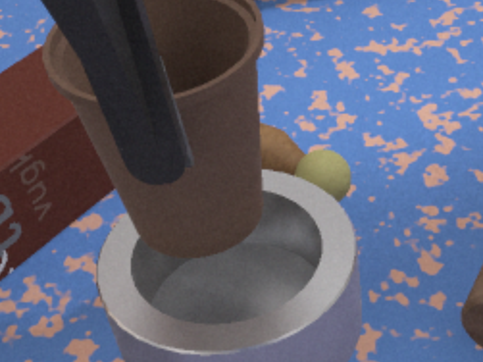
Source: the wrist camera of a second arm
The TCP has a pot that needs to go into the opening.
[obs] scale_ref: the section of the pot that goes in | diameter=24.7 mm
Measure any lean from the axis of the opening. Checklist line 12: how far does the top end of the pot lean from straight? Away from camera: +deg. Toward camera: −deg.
-1.8°

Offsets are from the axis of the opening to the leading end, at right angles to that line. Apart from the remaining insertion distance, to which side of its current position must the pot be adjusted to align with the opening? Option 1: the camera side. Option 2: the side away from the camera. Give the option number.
1

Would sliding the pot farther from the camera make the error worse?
Yes

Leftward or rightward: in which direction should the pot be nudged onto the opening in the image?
Rightward

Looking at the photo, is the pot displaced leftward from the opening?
Yes

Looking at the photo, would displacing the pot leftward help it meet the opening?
No
